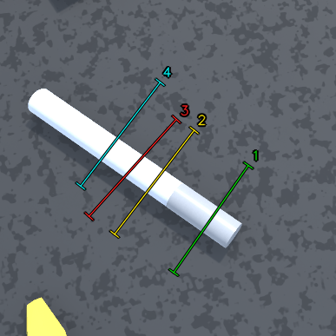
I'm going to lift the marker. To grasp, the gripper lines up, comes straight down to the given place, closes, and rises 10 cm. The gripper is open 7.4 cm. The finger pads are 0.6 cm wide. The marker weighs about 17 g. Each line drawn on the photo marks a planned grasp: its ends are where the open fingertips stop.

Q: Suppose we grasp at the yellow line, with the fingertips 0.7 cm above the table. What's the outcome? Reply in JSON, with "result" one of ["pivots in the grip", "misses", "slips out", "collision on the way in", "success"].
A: {"result": "success"}
